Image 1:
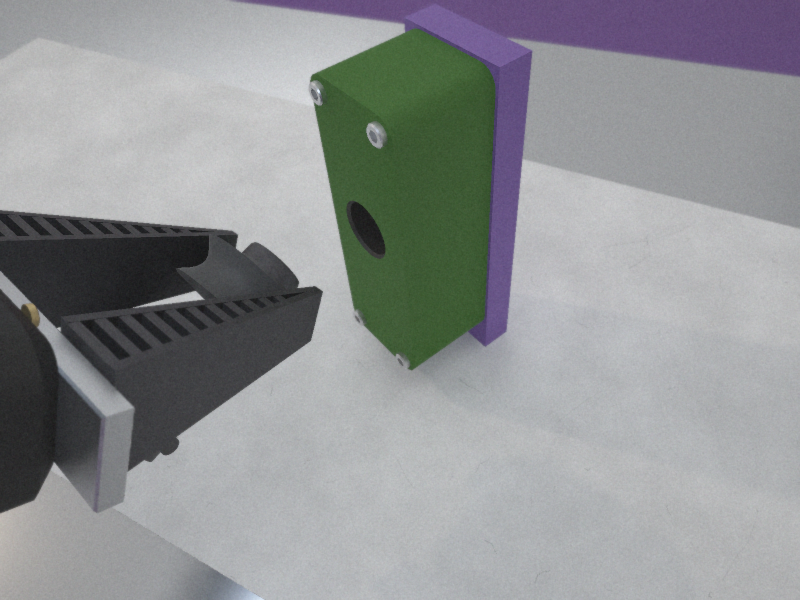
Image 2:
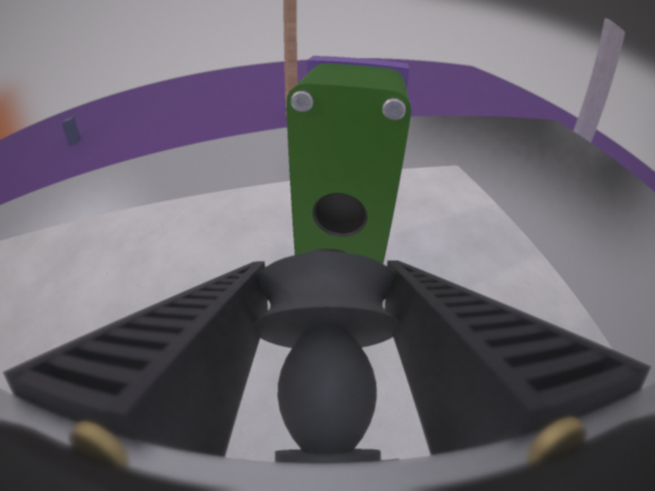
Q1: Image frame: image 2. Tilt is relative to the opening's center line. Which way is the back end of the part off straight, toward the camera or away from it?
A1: Away from the camera, by 13°.
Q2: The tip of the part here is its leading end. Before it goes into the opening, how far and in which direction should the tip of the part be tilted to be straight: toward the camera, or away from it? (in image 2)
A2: 13° away from the camera
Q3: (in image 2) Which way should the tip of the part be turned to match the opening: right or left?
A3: Right
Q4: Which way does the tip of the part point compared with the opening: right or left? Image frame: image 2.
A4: Left
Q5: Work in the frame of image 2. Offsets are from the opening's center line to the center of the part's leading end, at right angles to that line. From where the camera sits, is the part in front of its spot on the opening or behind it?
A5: in front
